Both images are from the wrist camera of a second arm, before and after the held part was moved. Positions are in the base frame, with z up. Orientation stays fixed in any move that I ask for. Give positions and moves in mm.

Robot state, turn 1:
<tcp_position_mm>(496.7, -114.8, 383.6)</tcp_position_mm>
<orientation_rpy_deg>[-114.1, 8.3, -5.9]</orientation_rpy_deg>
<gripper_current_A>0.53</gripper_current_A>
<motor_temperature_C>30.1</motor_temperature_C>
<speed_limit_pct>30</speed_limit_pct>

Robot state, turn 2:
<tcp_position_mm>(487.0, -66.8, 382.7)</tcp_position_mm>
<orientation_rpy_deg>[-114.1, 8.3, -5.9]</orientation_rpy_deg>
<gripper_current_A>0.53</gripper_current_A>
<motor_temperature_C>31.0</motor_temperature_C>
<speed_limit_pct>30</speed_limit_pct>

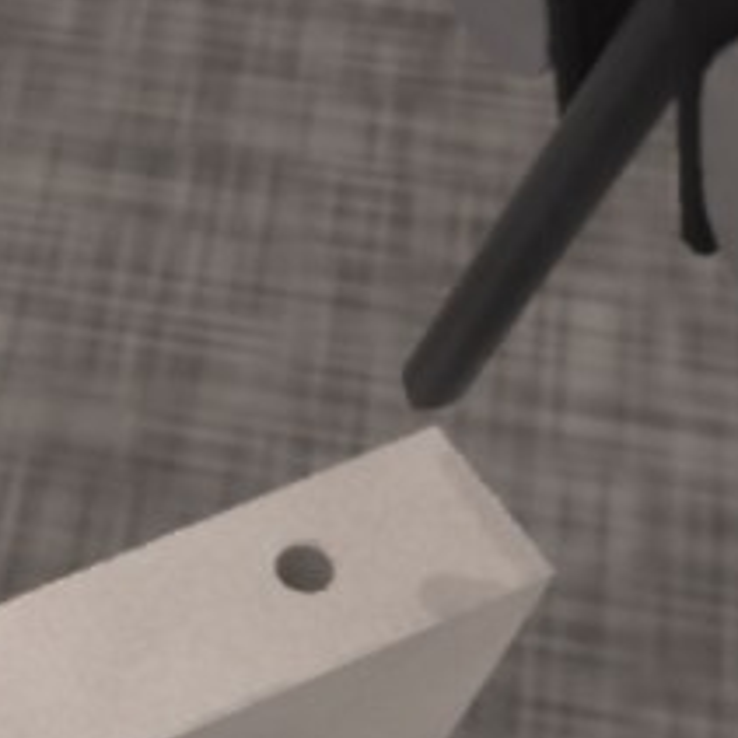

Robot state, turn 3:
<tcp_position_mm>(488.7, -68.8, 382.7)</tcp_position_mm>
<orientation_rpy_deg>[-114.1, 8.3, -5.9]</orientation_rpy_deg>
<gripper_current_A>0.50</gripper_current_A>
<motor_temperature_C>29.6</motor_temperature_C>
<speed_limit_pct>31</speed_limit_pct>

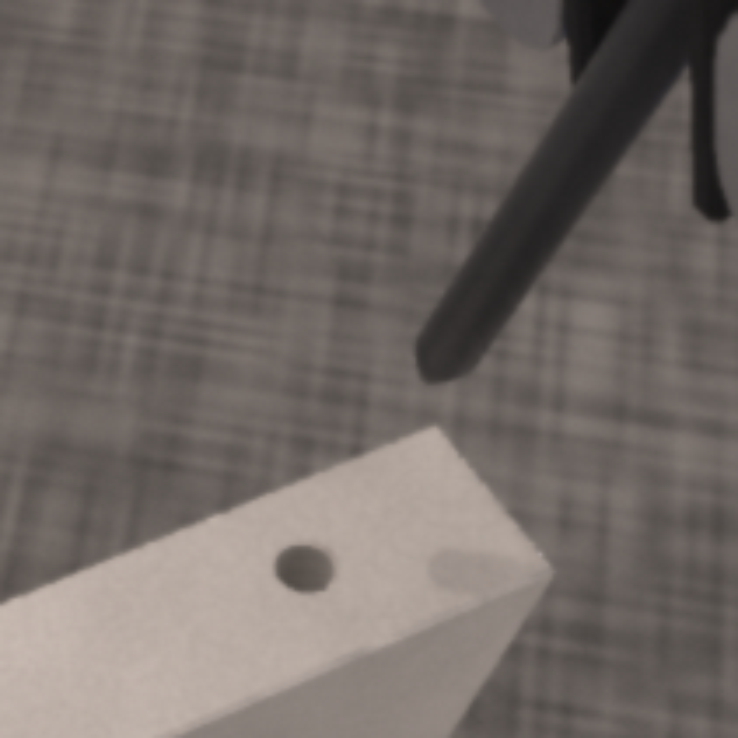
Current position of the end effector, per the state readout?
(488.7, -68.8, 382.7)
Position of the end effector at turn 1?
(496.7, -114.8, 383.6)
